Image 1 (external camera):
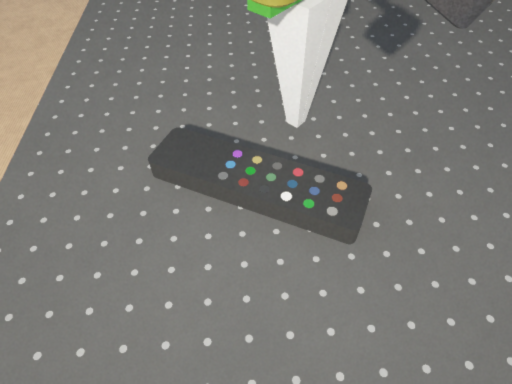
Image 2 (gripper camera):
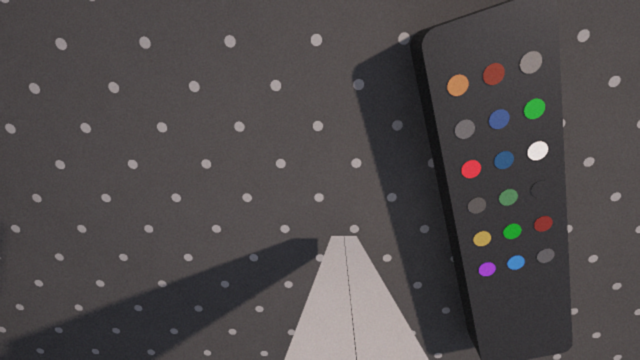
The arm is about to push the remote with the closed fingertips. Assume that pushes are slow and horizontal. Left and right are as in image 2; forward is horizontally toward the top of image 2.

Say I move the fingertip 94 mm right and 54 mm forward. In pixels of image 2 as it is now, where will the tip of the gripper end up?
(603, 123)

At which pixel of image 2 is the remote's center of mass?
(500, 212)

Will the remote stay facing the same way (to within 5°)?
No.
